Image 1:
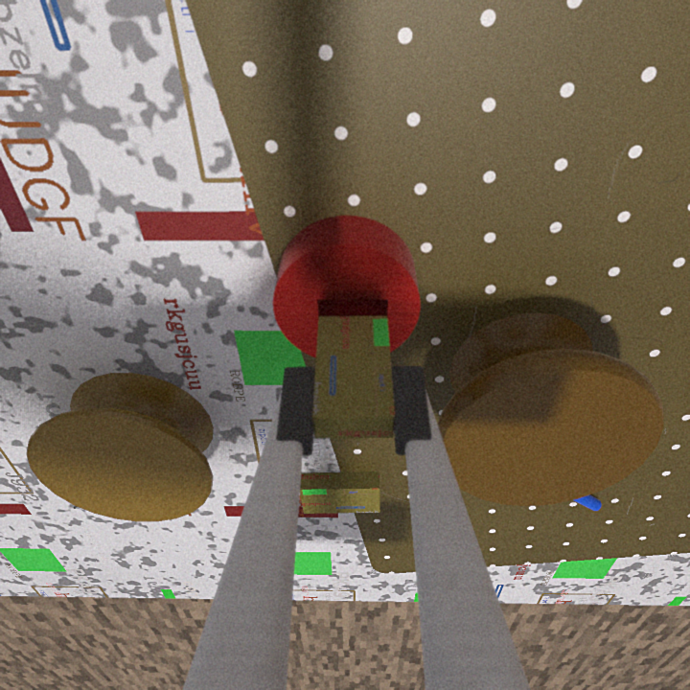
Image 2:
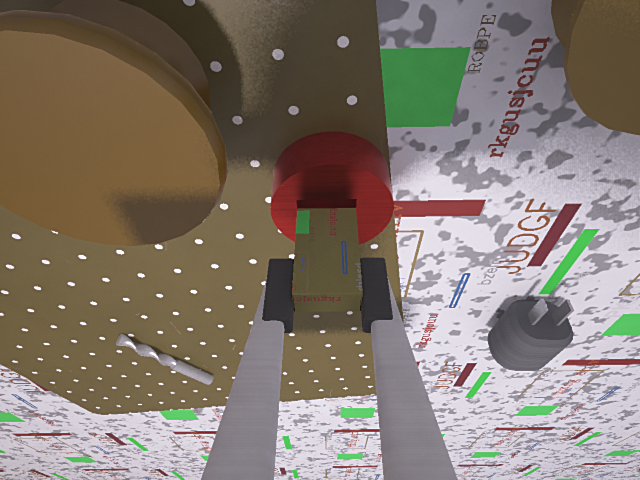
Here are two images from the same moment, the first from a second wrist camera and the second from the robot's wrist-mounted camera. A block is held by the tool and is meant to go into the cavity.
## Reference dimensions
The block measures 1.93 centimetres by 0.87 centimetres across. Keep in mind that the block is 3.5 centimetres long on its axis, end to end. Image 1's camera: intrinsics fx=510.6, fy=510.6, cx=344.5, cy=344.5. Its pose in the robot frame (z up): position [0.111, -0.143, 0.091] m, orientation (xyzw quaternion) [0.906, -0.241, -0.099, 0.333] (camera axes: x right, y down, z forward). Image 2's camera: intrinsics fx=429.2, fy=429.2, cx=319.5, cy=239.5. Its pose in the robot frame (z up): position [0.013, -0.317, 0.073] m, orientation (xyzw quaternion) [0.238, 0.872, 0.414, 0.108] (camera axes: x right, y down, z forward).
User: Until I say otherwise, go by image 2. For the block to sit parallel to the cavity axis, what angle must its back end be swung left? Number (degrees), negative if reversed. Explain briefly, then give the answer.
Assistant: Leading end at [326, 217]
30 mm back along its center line: [327, 287]
If it were straight, that would be at [328, 293]
The difference has a component of 1.1 px left
At about 3.45 px/mm, that's 1.1 / 3.45 = 0.3 mm
Its back end leans asin(0.3 / 30) = 1° that way, so its leading end points right
=> -1
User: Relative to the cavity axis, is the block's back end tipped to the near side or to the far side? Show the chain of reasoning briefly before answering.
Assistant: Leading end at [326, 217]
30 mm back along its center line: [327, 287]
If it were straight, that would be at [328, 293]
The difference has a component of 4.9 px to the near side
At about 1.87 px/mm, that's 4.9 / 1.87 = 2.6 mm
Its back end leans asin(2.6 / 30) = 5° that way, so its leading end points to the far side
=> near side
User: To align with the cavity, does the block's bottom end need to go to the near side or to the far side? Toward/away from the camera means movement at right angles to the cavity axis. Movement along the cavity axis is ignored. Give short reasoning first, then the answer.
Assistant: Image 2: leading end at [326, 217], cavity at [326, 209]
Image 1: leading end at [352, 326], cavity at [352, 313]
Let g be the gap along the axis, d the offset away from image 2's camera, and s the offset to the right in image 2
s ≈ -0.1 mm
In image 2 it looks 2.5 mm out along the axis: 0.73 g + 0.69 d = 2.5
In image 1 it looks 3.9 mm out along the axis: 0.6 g - 0.8 d + 0.02 s = 3.9
Solving: g = 4.7 mm, d = -1.4 mm
=> far side
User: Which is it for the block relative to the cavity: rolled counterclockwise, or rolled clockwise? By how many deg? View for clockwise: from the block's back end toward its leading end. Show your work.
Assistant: Across its leading end, its midline runs from [298, 217] to [355, 217]
Matched to the cavity, that would run from [298, 217] to [355, 216]
So it's rolled about 0°
=> 0°
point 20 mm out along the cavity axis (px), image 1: [352, 359]
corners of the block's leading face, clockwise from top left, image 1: [318, 315], [387, 315], [385, 337], [320, 337]
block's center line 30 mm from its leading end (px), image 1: [353, 410]
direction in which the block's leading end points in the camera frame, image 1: [0.01, -0.72, 0.70]
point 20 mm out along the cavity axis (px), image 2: [327, 255]
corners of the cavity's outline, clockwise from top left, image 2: [296, 200], [356, 199], [355, 218], [298, 219]
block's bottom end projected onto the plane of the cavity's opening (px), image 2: [326, 207]
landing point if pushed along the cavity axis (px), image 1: [353, 316]
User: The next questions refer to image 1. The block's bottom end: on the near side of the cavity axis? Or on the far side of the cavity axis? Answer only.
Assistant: far side
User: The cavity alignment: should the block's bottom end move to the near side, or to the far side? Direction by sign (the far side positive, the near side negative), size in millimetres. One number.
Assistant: -1.3
